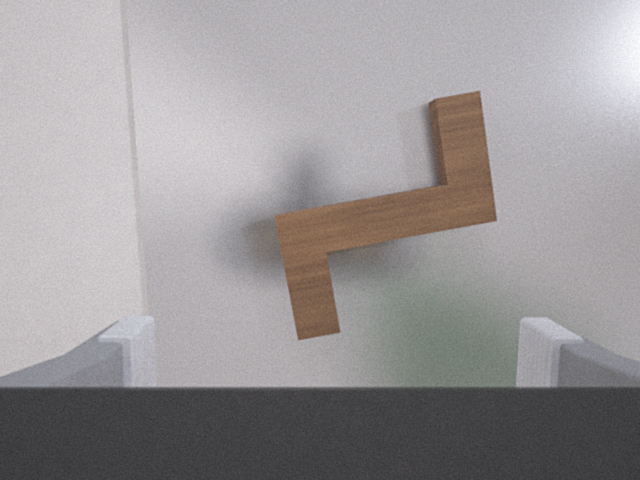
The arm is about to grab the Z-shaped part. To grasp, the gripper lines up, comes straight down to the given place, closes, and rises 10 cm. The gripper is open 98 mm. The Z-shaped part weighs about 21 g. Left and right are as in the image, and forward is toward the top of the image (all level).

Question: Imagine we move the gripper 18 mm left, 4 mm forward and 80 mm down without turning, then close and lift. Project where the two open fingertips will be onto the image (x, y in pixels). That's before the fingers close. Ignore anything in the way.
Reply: (168, 281) and (397, 282)

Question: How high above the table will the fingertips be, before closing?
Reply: 6 mm

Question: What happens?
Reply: It's held firmly, and lifts cleanly.
